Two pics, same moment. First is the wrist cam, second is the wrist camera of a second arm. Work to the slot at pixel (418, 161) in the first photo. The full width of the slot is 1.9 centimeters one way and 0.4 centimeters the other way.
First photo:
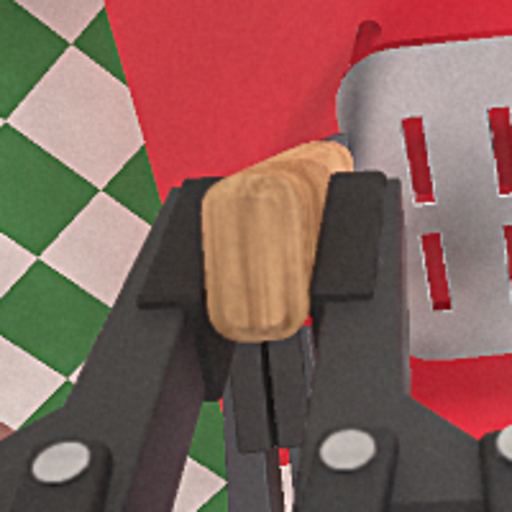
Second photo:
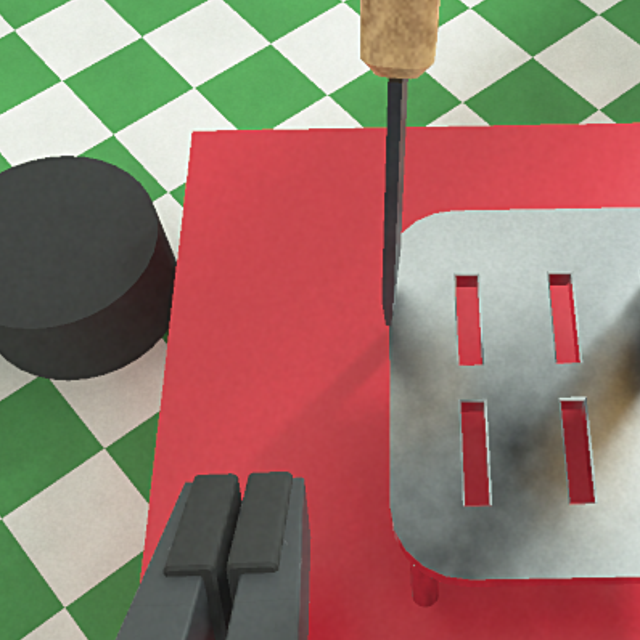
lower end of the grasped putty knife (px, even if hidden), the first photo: [347, 173]
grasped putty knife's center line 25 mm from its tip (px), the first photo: [334, 185]
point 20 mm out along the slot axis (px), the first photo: [413, 212]
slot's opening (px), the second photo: [468, 317]
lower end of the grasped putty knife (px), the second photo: [390, 314]
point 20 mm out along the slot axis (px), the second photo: [474, 245]
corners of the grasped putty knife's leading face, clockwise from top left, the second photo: [388, 303], [394, 303], [391, 326], [385, 325]
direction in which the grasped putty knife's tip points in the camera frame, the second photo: [-0.05, 0.73, 0.68]
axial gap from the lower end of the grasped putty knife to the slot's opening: 1.6 mm
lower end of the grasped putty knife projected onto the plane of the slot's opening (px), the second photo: [390, 319]
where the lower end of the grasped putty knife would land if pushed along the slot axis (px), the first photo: [348, 170]
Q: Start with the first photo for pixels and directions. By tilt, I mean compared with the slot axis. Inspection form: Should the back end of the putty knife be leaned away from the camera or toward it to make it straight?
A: The back end should be leaned 23° away from the camera.
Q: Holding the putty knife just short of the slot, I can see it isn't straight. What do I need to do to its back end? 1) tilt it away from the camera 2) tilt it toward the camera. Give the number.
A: 1
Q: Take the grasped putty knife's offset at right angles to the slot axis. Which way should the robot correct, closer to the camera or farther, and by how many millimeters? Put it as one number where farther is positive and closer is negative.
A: -4.0 mm
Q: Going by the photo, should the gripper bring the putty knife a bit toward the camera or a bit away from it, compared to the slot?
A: A bit toward the camera, 4.0 mm.
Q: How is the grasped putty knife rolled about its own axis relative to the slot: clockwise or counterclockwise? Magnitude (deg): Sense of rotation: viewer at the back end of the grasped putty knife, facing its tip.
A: 5° clockwise
